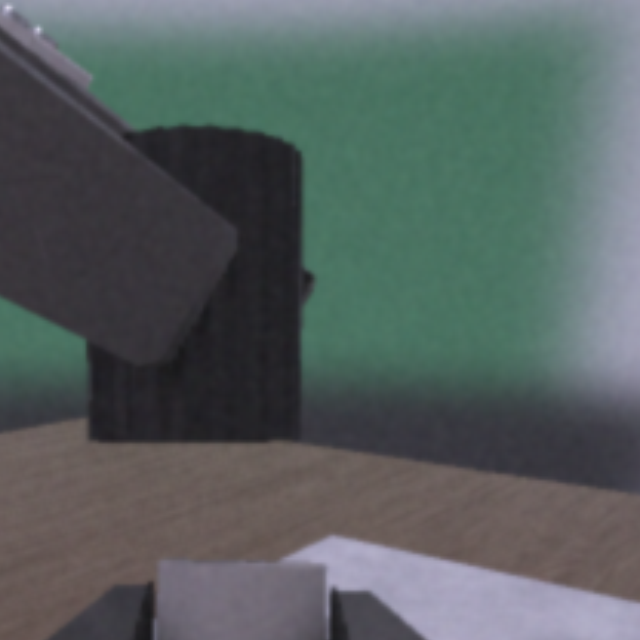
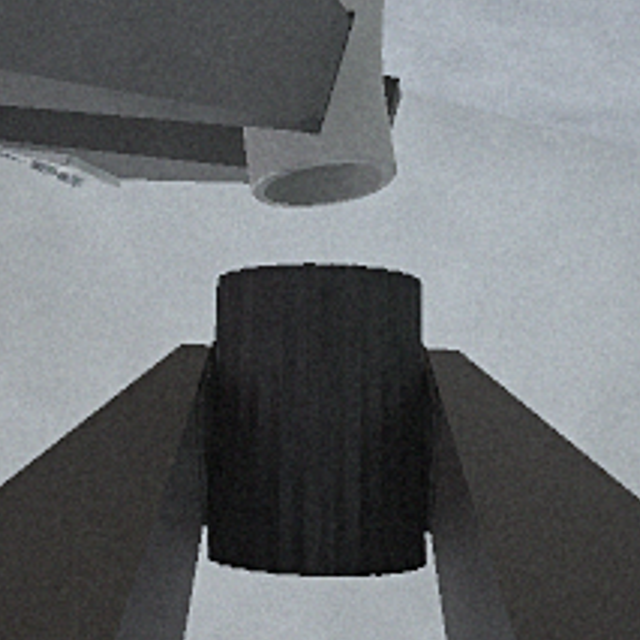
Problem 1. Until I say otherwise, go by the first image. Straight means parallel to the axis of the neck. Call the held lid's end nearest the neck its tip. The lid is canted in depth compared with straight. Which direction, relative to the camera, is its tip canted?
Away from the camera

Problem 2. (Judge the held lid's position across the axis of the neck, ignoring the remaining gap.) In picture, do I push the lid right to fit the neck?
Yes

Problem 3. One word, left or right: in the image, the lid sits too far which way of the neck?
left
